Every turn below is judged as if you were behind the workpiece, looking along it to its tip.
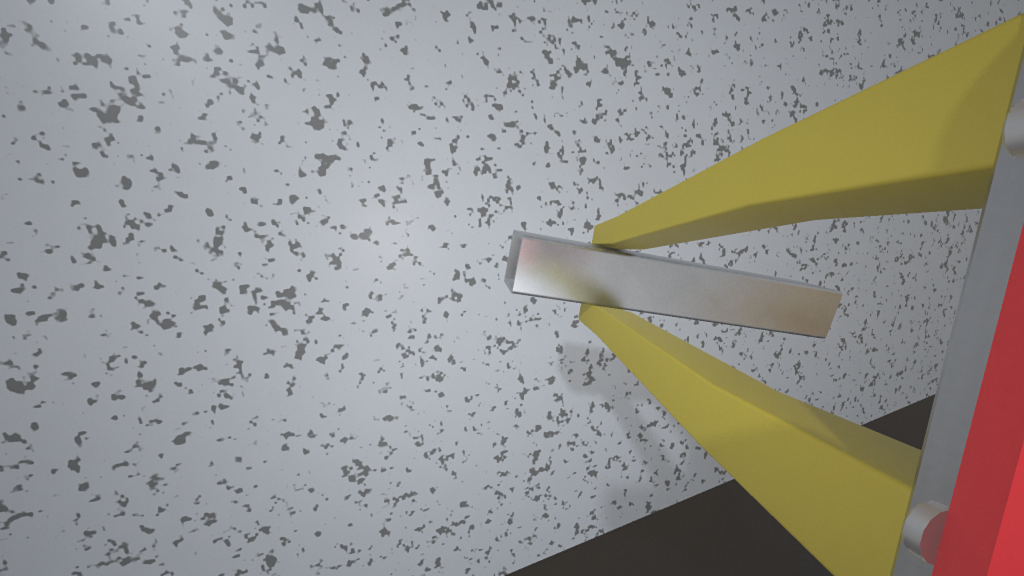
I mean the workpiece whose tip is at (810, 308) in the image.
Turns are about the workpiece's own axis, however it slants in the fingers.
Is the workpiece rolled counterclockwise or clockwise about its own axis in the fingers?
clockwise
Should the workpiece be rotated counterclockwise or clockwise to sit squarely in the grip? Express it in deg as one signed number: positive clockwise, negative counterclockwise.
-8
